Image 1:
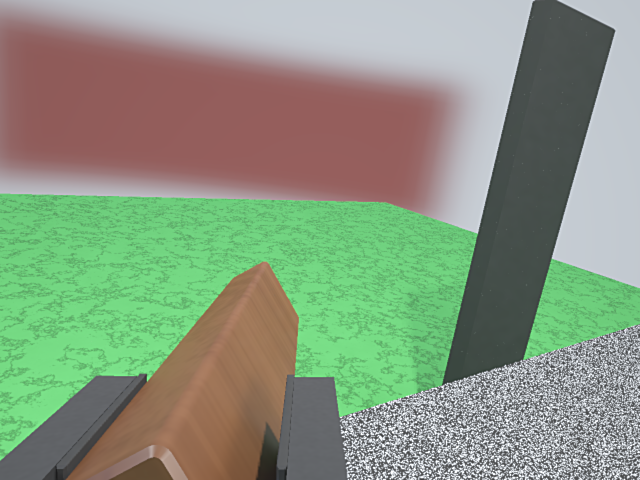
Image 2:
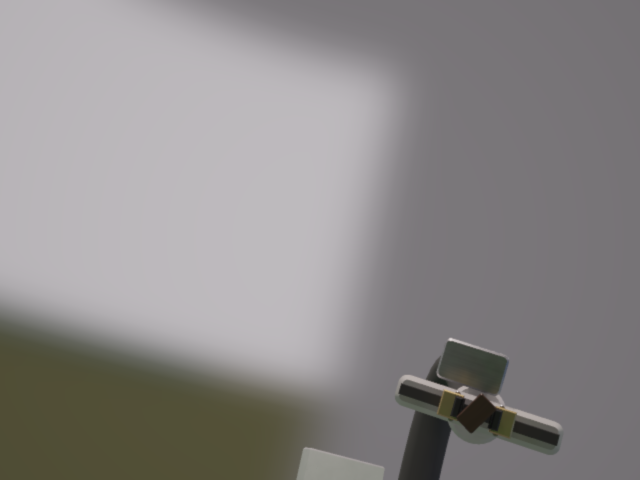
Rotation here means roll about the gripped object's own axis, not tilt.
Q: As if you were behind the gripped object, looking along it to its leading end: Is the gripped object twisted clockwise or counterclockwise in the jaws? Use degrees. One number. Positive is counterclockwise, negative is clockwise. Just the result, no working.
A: 29

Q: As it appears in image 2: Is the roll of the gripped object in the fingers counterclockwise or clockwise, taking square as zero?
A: clockwise

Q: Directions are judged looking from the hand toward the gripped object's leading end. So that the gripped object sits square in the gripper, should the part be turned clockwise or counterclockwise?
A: clockwise

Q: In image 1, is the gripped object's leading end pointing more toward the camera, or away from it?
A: away

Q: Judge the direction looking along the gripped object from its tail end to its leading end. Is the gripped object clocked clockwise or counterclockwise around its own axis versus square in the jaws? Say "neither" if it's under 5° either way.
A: counterclockwise
